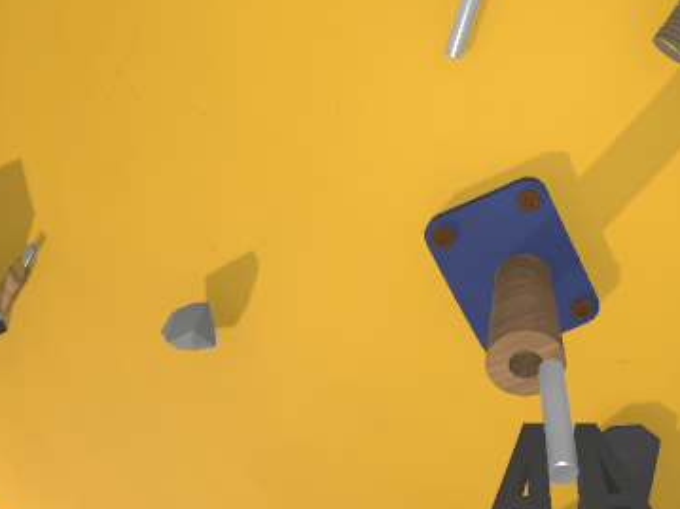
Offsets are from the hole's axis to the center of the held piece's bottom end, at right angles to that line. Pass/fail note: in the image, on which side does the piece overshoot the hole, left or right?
Right
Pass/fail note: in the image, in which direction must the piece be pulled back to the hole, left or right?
Left
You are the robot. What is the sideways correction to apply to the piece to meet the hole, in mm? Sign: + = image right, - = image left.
-5 mm
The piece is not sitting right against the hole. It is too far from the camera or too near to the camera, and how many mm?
Too far from the camera, by 1 mm.
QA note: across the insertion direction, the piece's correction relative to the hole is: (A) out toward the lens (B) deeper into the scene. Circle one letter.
A
